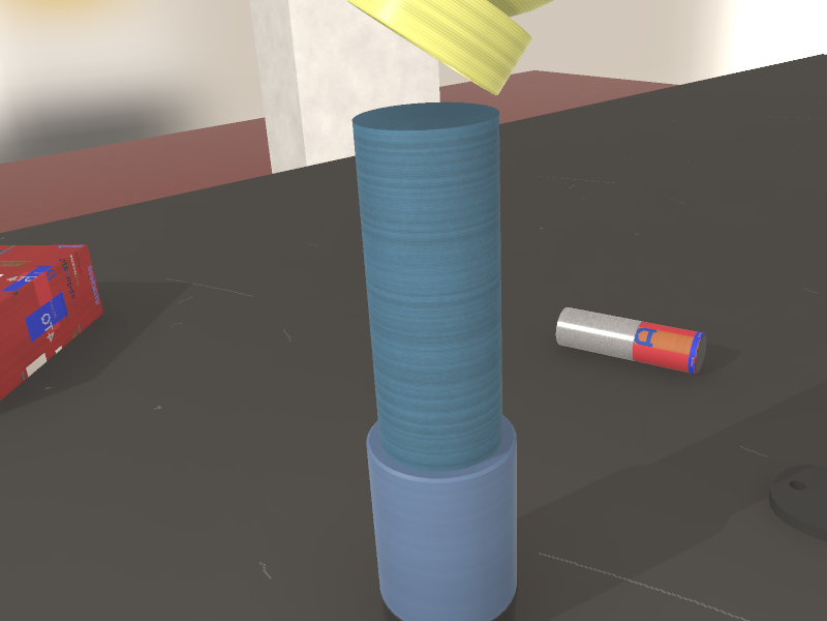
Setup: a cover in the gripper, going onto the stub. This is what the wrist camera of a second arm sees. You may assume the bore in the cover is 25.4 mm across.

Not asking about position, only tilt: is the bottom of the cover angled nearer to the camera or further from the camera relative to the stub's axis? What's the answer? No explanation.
Nearer

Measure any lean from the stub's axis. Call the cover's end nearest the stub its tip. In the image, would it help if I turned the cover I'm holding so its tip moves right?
Yes

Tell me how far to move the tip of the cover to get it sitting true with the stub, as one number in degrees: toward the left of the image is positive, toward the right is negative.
-34°

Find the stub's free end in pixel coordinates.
[425, 115]

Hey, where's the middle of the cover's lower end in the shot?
[422, 49]

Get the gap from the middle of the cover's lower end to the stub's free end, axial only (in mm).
11

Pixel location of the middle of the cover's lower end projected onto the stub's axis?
[422, 49]

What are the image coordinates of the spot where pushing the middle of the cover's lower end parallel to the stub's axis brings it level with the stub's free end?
[425, 115]
